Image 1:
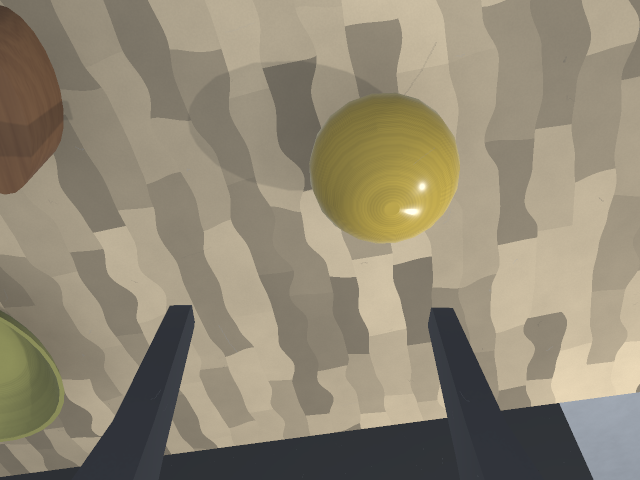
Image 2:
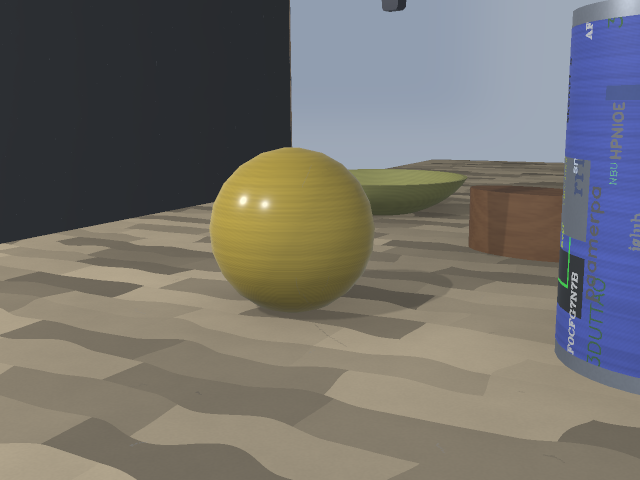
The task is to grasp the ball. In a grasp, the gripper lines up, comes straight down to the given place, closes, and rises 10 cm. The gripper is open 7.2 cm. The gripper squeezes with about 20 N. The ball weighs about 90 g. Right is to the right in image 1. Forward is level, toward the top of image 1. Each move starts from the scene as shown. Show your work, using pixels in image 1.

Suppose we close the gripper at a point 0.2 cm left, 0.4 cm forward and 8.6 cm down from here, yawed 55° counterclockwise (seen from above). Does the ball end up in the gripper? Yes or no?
Open fingertips: (263, 225) and (359, 104)
Their height above the table: 3.9 cm
Way in: a finger hits the ball at (368, 114).
Answer: No

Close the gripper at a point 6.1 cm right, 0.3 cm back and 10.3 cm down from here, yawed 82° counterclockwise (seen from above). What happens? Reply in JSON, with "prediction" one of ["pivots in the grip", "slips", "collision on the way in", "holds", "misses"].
Open fingertips: (423, 228) and (469, 91)
Their height above the table: 2.2 cm
Way in: clear.
The fingers overlap it by 3.1 cm from their tips.
They meet a corner or a slope.
That's too steep for friction to hold.
Answer: {"prediction": "slips"}
